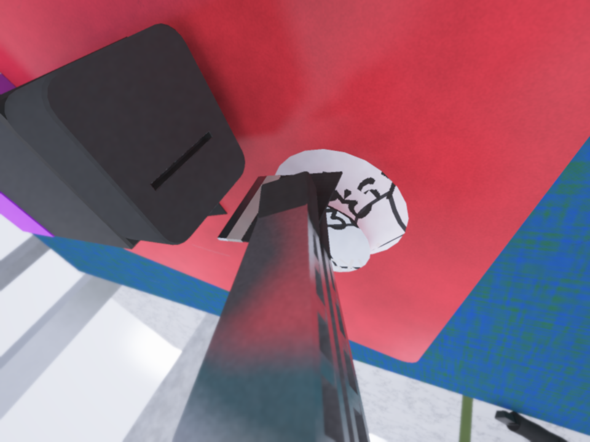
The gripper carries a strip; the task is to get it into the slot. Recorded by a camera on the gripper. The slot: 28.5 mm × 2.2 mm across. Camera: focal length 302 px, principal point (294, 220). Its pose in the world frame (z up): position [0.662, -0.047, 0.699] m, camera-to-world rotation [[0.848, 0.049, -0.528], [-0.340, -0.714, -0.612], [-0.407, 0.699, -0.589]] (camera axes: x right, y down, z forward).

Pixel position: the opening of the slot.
(184, 158)
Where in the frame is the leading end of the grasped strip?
(240, 206)
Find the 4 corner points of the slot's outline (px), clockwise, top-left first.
(151, 184), (209, 131), (212, 137), (156, 190)
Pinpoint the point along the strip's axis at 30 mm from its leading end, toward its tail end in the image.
(319, 206)
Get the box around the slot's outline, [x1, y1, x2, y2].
[151, 131, 212, 190]
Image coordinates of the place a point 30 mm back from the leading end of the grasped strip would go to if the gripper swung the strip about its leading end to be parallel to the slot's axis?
(321, 208)
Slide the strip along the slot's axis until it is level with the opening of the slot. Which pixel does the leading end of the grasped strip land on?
(214, 205)
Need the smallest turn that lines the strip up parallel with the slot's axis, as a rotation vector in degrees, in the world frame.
[0, 1, -3]
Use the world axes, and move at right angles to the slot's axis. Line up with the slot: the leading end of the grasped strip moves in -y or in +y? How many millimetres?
+y, 19.1 mm
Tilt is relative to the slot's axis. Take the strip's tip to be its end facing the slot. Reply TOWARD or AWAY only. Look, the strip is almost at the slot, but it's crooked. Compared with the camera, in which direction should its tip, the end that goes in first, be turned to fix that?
TOWARD
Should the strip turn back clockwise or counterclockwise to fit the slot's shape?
clockwise
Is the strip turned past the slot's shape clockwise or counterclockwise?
counterclockwise
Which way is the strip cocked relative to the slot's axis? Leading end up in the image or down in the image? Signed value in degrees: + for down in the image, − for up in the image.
1
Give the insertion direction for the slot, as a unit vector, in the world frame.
[-1.00, 0.00, 0.00]
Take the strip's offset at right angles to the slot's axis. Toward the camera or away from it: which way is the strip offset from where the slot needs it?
Away
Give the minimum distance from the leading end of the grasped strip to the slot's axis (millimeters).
19.1 mm
